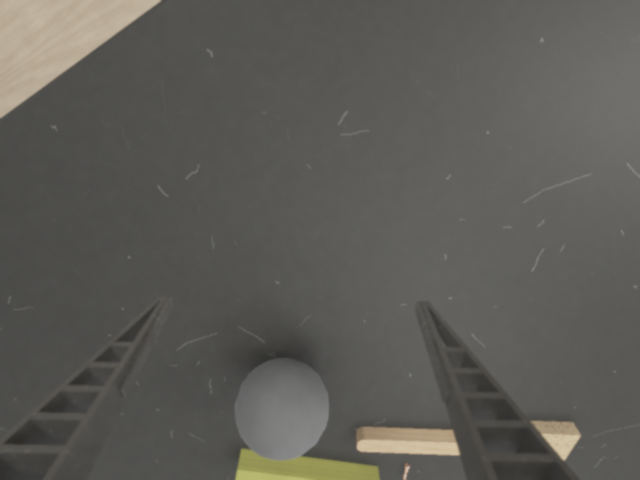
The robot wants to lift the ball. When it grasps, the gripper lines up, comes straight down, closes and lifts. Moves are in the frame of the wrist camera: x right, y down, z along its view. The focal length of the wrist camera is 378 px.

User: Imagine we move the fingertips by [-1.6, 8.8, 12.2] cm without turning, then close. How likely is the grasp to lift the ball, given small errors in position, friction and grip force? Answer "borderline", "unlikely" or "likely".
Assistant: likely

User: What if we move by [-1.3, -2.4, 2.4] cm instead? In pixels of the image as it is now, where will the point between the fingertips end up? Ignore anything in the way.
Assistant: [268, 240]

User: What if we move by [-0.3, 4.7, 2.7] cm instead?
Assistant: [290, 396]

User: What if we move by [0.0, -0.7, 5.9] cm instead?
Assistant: [301, 272]
